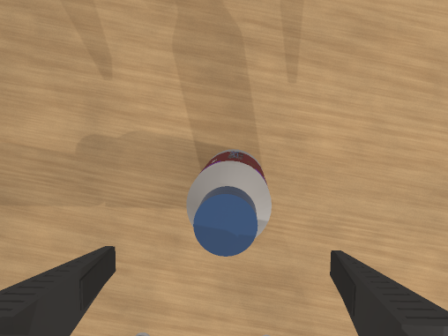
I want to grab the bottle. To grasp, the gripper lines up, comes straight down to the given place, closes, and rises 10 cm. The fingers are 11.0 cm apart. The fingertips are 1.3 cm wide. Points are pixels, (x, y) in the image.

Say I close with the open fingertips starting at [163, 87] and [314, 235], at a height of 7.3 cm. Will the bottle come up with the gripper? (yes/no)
no
